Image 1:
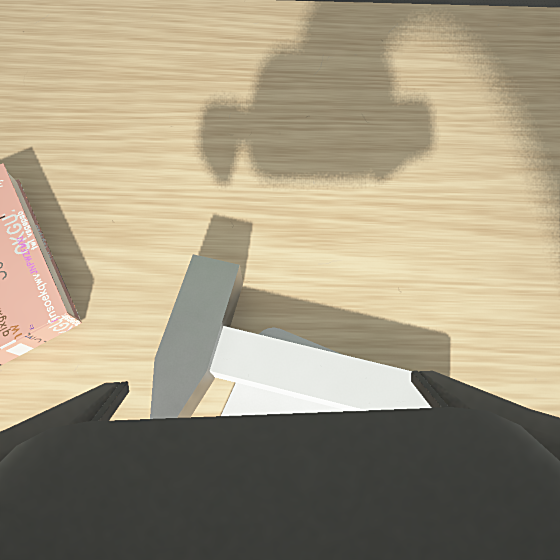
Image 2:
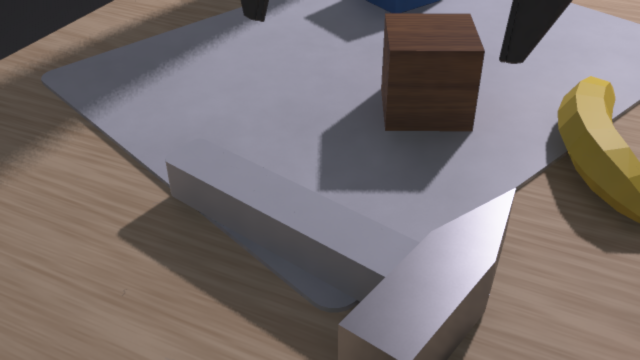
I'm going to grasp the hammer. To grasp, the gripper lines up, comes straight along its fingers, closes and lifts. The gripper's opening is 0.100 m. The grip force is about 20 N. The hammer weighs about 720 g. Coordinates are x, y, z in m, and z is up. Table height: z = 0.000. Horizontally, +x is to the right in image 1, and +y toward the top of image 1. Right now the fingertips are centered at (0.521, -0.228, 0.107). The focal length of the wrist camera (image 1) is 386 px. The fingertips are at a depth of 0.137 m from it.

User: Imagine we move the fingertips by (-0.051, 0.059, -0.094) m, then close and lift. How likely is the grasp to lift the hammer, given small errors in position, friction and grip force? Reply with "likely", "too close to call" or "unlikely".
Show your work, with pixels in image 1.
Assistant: Open fingertips: (112, 310) and (270, 305)
Their height above the table: 0.012 m
Way in: clear.
The fingers overlap it by 0.024 m from their tips.
Width at the pads: 0.033 m
Once gripped, the pads press on it about 10° from head-on.
Weight: about 720 g
Center of mass: (206, 341)
The pads can hold that.
Answer: likely
